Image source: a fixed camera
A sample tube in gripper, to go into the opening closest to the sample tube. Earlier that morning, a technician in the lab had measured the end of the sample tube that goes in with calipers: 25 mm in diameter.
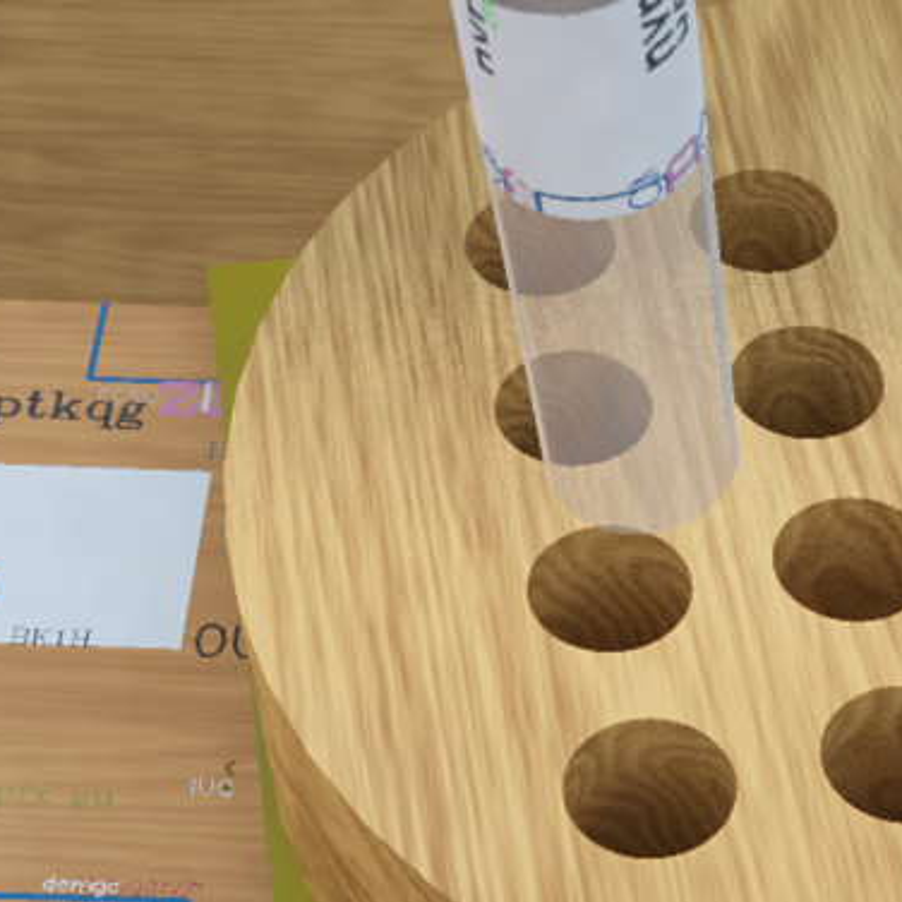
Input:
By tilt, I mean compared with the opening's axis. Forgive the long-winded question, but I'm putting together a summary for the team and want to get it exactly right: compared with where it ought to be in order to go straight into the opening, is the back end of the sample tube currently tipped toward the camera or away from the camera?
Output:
Toward
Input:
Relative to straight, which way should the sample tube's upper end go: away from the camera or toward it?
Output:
Its upper end should go away from the camera.
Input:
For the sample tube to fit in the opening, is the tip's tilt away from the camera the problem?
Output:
Yes
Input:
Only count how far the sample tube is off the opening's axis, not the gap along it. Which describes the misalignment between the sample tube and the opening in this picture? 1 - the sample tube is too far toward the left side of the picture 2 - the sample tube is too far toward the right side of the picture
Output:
1
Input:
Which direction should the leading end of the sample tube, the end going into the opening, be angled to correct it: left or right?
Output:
left
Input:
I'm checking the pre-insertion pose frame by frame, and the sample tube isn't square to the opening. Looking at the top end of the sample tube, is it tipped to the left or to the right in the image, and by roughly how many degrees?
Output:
To the left, about 5°
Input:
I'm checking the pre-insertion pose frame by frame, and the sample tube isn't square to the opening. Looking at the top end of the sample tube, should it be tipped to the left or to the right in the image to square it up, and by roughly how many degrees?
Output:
To the right, about 5°
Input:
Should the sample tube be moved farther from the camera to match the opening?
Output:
No
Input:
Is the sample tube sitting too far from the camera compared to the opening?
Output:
Yes
